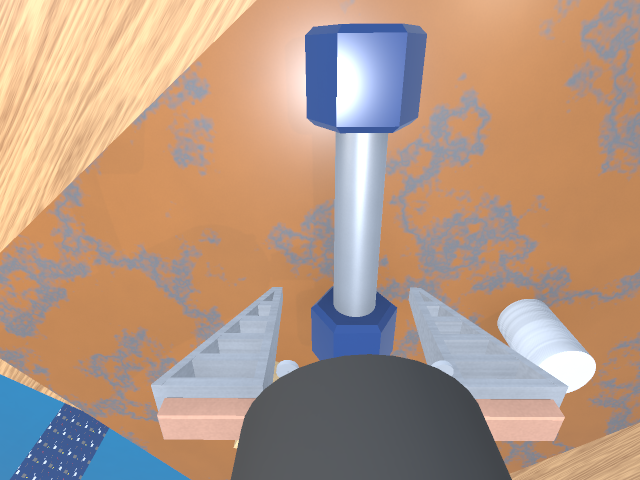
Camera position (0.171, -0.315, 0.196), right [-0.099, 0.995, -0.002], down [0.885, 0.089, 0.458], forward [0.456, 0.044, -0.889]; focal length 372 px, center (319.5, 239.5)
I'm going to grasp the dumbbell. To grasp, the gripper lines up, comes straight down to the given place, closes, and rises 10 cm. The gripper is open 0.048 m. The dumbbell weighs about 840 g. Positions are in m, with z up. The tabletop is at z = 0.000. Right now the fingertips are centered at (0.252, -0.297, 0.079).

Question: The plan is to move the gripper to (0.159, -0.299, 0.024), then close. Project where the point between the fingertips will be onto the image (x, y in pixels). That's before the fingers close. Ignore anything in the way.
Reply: (363, 18)

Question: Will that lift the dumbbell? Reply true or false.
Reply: false
